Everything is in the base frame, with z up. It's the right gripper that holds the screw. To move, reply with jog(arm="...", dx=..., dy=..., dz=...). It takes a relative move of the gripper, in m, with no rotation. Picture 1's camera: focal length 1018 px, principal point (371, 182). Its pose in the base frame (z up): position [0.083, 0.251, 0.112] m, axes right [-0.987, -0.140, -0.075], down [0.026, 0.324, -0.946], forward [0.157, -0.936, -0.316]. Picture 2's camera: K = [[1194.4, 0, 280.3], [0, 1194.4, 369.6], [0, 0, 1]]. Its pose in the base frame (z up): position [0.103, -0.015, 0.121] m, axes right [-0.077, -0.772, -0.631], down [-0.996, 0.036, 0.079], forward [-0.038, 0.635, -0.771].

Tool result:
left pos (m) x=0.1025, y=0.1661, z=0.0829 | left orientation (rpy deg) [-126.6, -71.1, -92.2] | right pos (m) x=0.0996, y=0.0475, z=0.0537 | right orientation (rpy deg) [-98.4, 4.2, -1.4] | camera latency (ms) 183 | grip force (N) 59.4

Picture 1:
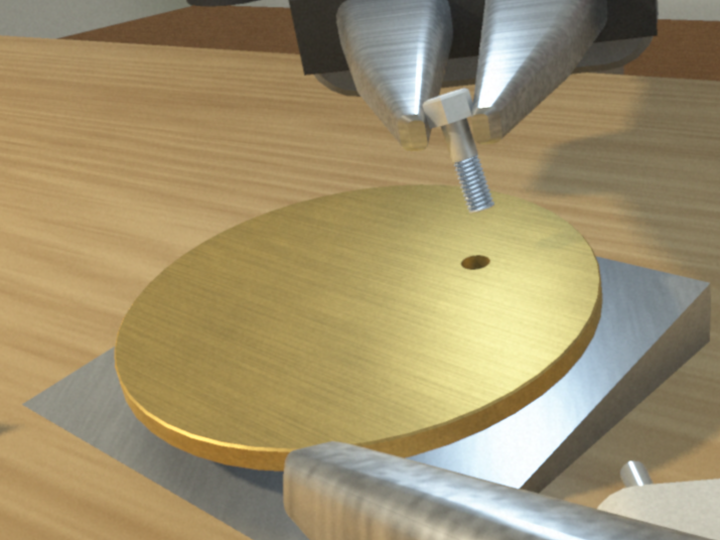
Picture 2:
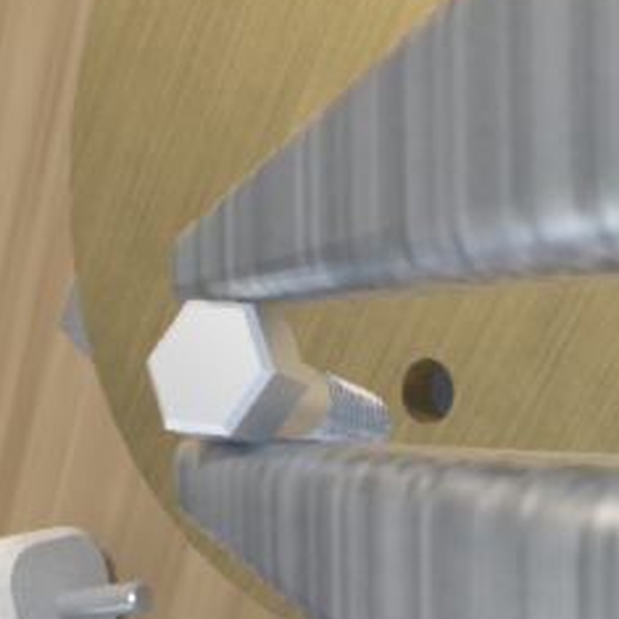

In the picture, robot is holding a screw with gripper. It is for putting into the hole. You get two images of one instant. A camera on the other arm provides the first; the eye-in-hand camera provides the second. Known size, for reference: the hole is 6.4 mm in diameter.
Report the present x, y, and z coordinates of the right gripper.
x=0.0996, y=0.0475, z=0.0537
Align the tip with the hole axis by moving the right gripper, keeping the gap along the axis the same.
jog(arm="right", dx=0.0027, dy=0.0019, dz=-0.0004)
